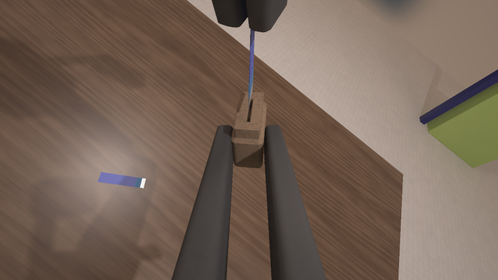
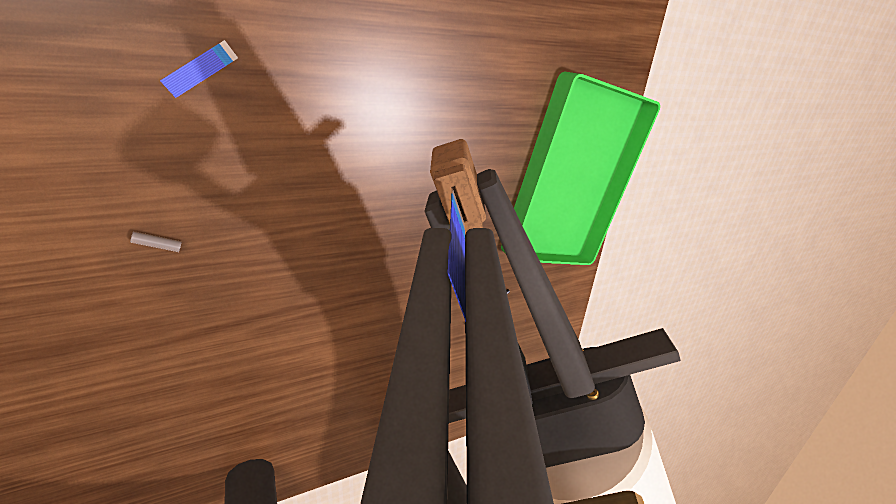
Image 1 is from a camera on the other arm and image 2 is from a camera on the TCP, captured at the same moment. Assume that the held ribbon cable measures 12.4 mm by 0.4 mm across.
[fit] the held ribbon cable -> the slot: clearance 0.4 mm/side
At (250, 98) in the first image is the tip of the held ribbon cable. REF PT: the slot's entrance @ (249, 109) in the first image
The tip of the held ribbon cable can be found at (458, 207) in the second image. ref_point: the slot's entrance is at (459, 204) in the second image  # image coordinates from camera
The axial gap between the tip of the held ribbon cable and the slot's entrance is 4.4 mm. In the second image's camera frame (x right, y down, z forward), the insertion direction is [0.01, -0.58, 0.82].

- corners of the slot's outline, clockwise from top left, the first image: (250, 98), (252, 98), (249, 121), (246, 121)
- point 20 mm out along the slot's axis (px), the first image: (249, 64)
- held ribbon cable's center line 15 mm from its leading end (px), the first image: (251, 60)
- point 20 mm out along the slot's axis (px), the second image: (460, 240)
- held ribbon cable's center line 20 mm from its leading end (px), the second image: (458, 235)
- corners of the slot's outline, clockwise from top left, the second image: (451, 187), (454, 186), (467, 221), (463, 222)
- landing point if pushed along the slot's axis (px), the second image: (458, 200)
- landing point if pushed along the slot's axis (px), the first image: (250, 106)

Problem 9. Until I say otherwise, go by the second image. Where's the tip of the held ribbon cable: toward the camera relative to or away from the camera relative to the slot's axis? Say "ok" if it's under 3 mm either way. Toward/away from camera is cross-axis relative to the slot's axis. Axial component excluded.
ok

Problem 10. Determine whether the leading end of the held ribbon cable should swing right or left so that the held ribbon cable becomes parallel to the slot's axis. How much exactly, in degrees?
left, 1 degree

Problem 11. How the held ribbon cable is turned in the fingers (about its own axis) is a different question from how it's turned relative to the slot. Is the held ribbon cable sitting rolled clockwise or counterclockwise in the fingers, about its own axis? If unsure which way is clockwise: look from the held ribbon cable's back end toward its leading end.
counterclockwise

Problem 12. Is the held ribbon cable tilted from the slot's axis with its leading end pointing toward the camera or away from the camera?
away

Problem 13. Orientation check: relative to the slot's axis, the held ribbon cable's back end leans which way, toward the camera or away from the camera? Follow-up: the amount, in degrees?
toward, 7 degrees
